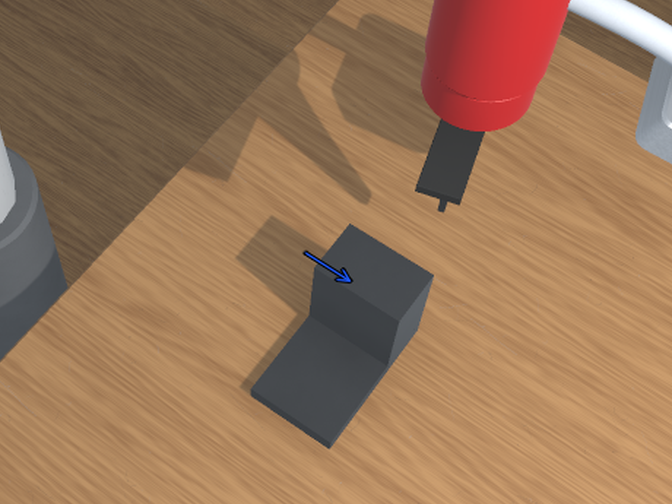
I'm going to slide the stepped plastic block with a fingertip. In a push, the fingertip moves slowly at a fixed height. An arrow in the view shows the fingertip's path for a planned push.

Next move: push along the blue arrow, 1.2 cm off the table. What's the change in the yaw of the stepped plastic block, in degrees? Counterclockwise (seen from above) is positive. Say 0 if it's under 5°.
-10
